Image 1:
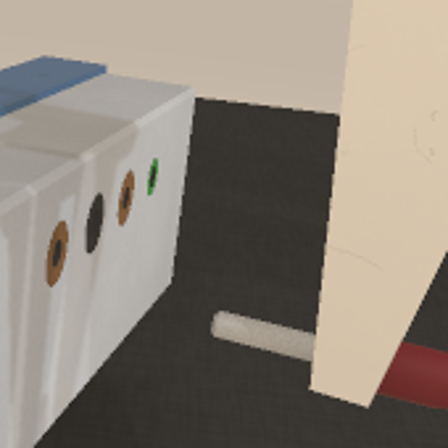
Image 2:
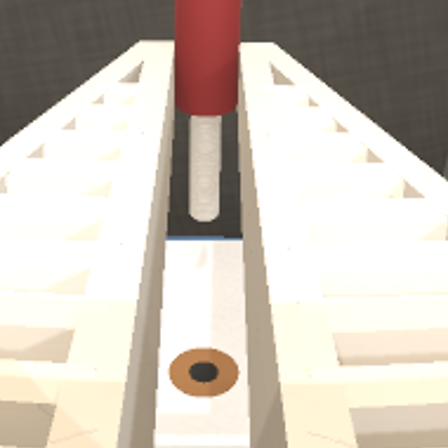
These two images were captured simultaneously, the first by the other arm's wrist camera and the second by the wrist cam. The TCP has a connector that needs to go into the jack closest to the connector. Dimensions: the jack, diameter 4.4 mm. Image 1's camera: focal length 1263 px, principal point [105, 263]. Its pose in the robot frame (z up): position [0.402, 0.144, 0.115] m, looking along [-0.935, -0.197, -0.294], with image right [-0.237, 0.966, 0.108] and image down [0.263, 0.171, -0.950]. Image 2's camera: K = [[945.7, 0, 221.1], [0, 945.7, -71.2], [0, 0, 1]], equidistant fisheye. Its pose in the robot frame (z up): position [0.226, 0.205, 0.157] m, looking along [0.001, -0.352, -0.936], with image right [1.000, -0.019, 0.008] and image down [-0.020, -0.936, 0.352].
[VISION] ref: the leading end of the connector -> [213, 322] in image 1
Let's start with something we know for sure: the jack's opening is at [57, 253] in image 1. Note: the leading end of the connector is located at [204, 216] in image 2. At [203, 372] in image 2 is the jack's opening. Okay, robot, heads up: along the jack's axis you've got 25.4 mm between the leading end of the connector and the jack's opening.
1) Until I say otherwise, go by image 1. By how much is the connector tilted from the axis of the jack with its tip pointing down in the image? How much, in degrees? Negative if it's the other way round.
-3

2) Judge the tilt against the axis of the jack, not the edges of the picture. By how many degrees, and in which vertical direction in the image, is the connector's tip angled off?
3° up

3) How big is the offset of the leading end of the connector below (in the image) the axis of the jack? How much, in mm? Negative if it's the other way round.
+6

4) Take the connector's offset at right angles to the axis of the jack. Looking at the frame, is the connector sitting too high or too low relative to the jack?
Too low

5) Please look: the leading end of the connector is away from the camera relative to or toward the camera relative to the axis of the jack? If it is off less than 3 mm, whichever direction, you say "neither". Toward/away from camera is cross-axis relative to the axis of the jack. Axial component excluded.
neither

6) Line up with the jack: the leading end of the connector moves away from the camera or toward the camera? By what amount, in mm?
2 mm toward

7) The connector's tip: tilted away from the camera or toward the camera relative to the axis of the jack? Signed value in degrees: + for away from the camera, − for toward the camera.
-1
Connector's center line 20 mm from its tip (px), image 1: [345, 356]
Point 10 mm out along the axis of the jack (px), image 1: [119, 265]
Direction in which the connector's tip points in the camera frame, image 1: [-0.95, -0.24, 0.22]
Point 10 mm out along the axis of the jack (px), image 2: [204, 325]
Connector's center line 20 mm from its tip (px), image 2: [206, 87]
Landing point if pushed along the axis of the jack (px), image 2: [202, 343]
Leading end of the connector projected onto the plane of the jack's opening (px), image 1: [53, 291]
